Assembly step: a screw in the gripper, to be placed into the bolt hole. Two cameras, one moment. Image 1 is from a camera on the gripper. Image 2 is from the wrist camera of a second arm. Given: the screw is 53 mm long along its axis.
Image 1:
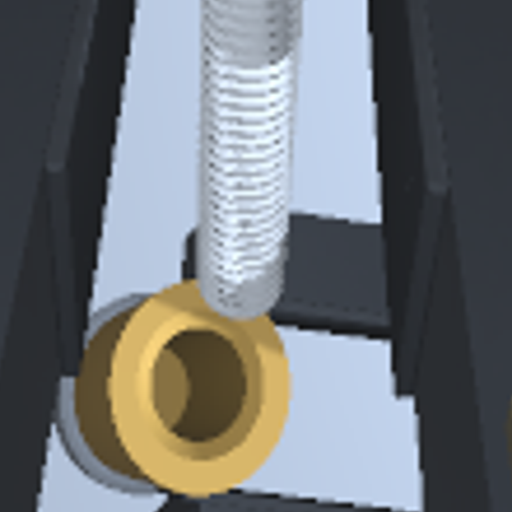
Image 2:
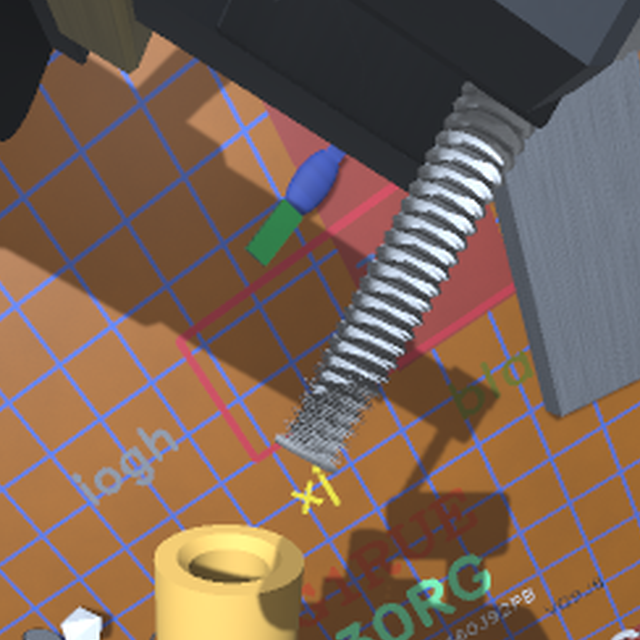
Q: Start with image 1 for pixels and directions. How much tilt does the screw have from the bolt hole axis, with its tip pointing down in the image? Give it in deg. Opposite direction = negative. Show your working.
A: Tip at (240, 280)
30 mm back along its center line: (250, 47)
If it were straight, that would be at (332, 239)
The difference has a component of 199.0 px up in the image
At about 14.26 px/mm, that's 199.0 / 14.26 = 14.0 mm
Its tail end leans asin(14.0 / 30) = 28° that way, so its tip points down in the image
=> +28
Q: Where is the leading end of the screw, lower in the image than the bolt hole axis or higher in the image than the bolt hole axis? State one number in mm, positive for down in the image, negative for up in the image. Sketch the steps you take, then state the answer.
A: Tip at (240, 280), bolt hole at (201, 383)
Gap along the axis ≈ 12.5 mm
Pushed straight in, it lands at (213, 292)
Its miss has a component of 90.9 px up in the image
Scale that way ≈ 11.78 px/mm
Offset = 90.9 / 11.78 = 7.7 mm
=> -7.7
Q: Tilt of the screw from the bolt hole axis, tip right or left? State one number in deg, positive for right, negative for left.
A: +9
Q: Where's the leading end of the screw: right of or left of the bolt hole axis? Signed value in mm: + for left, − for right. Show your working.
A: Tip at (240, 280), bolt hole at (201, 383)
Gap along the axis ≈ 12.5 mm
Pushed straight in, it lands at (213, 292)
Its miss has a component of 11.4 px right
Scale that way ≈ 10.04 px/mm
Offset = 11.4 / 10.04 = 1.1 mm
=> -1.1
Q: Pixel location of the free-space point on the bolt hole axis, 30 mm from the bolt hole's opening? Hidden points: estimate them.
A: (277, 373)
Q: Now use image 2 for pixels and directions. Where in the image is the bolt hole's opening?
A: (229, 556)
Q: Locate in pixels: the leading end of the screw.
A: (304, 457)
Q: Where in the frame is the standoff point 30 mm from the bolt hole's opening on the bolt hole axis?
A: (237, 278)
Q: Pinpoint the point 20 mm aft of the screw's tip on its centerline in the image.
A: (404, 278)
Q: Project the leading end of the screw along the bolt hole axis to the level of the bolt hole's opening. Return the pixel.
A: (295, 559)
